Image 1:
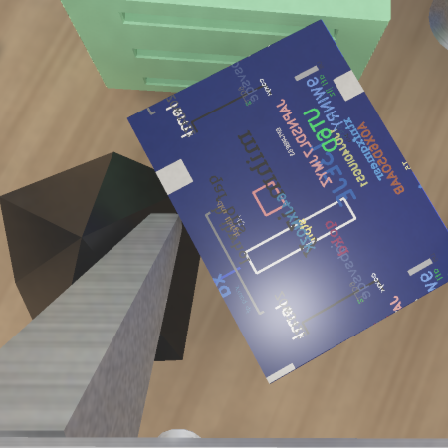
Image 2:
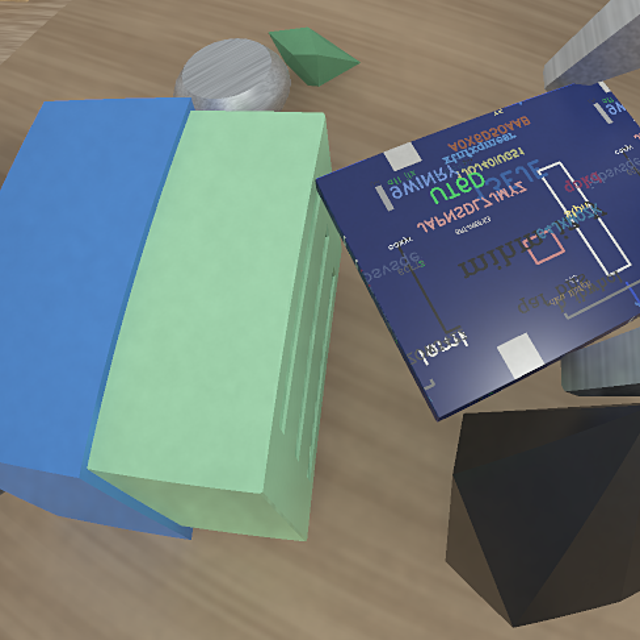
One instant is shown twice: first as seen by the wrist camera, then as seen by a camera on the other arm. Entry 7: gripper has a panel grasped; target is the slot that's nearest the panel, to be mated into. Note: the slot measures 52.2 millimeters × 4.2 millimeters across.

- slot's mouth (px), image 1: (231,26)
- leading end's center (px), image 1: (226,70)
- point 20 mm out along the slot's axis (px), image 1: (228,102)
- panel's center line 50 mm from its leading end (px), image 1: (329,253)
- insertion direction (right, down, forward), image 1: [0.02, -0.99, 0.17]
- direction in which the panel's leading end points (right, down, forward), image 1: [-0.49, -0.87, 0.12]
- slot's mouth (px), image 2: (301,292)
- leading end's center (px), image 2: (371,293)
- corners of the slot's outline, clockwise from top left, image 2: (319,176), (321,188), (283,431), (279,424)
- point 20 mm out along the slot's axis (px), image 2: (409,299)
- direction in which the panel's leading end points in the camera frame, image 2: [-0.89, 0.39, -0.23]
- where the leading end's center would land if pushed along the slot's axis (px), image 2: (299,288)
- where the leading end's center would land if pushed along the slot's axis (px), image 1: (228,20)
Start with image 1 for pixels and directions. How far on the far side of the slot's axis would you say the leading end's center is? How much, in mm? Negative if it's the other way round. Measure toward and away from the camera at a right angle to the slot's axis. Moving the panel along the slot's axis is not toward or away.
-2.9
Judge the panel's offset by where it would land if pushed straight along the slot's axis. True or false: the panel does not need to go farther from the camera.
False
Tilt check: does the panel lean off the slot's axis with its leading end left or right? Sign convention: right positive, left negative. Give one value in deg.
-30.1
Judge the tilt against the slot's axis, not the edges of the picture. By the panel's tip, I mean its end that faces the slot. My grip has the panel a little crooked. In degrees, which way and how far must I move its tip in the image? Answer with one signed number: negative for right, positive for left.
-30.1°
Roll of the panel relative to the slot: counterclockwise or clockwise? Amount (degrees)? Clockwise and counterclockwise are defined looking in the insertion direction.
counterclockwise, 5.5 degrees
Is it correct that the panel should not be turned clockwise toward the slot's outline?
No
